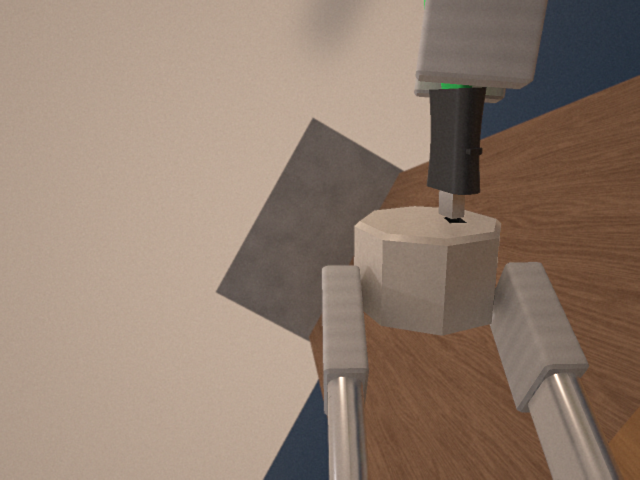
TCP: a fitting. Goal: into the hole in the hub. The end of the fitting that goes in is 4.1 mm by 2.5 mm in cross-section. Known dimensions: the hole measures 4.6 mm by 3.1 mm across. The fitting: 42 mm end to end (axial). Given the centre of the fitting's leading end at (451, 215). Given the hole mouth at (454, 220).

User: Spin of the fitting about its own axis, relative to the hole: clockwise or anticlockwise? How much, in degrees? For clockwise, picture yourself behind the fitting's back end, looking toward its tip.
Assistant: anticlockwise, 20 deg
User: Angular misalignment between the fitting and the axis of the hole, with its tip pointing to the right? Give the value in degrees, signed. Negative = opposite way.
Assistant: 1
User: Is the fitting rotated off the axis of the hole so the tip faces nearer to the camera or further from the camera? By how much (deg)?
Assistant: further, 2 deg
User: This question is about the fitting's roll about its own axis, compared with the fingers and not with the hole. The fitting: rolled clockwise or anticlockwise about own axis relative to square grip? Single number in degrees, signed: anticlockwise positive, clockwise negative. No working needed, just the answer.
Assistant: 30
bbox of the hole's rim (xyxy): [442, 217, 467, 223]
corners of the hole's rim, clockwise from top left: (442, 217), (459, 217), (467, 222), (449, 223)
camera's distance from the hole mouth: 8.5 cm
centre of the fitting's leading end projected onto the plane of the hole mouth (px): (450, 221)
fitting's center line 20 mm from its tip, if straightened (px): (458, 97)
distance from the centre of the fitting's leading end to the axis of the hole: 1.4 mm
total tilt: 2 deg
